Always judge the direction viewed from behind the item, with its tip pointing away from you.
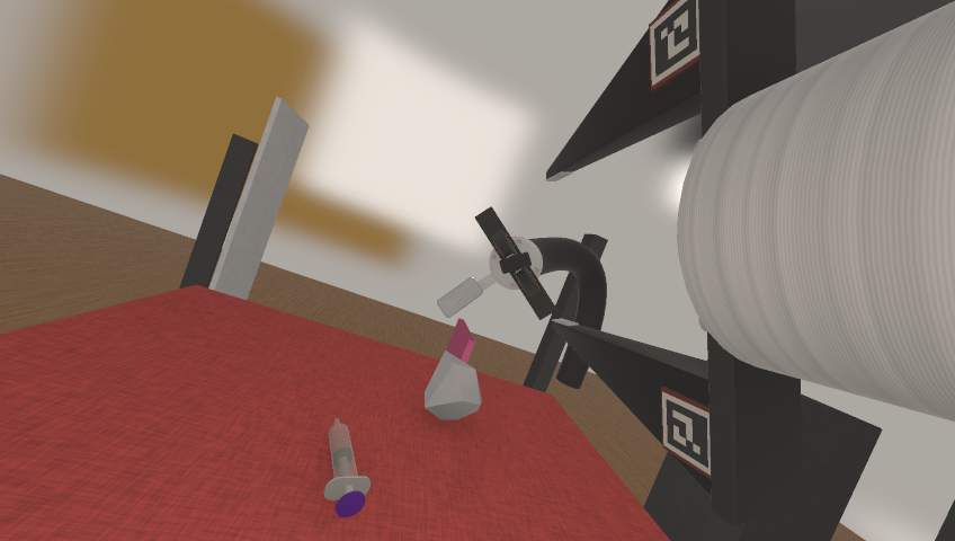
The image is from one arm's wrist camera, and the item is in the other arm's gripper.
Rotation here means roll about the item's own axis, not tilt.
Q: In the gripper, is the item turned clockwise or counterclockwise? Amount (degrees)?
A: 15 deg counterclockwise
